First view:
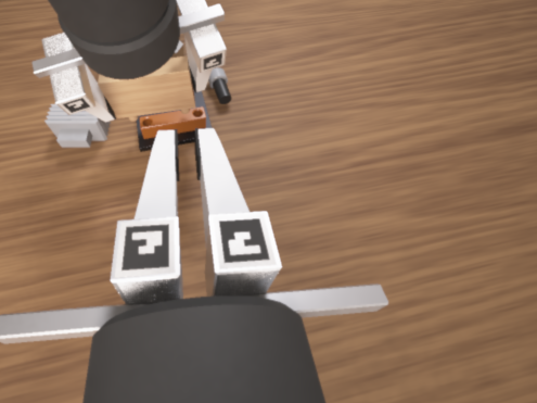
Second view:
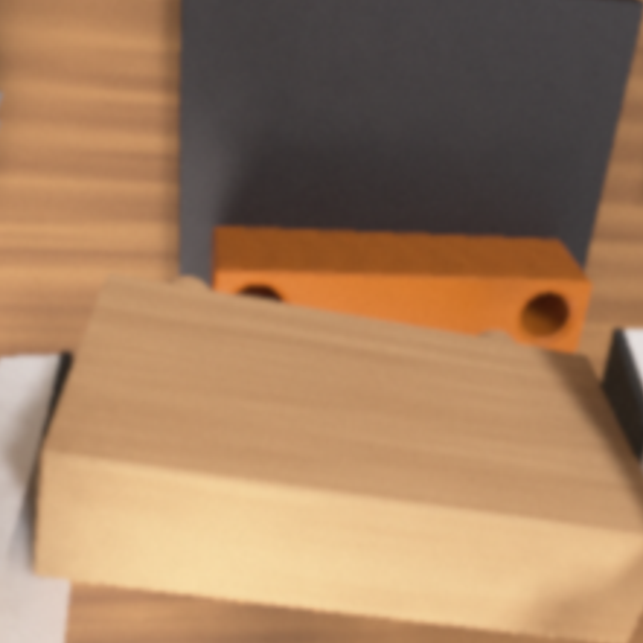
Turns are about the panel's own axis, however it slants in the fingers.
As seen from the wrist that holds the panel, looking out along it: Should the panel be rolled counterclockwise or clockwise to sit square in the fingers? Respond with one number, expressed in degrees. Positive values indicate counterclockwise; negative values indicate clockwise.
13
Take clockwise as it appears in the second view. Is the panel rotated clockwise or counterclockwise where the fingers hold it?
Clockwise
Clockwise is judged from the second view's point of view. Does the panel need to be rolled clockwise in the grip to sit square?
No
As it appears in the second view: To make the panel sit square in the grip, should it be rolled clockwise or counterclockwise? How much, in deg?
Counterclockwise, 13 degrees
